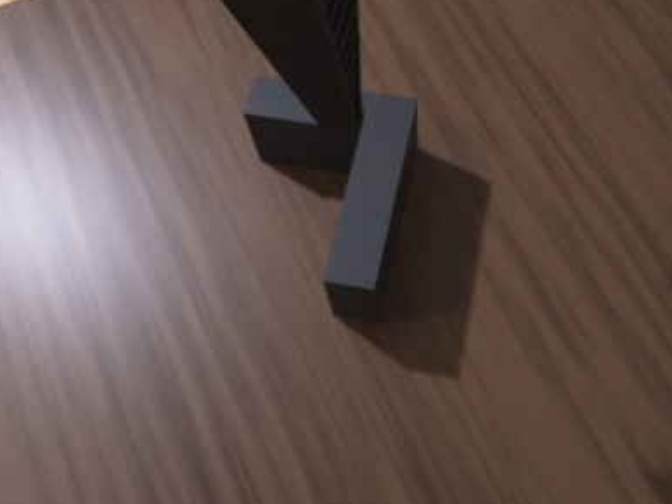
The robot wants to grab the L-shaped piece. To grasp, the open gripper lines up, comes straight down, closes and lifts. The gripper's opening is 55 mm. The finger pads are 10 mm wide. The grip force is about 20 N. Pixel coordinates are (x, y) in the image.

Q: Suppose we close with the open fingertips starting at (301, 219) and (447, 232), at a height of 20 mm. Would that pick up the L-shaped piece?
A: Yes.
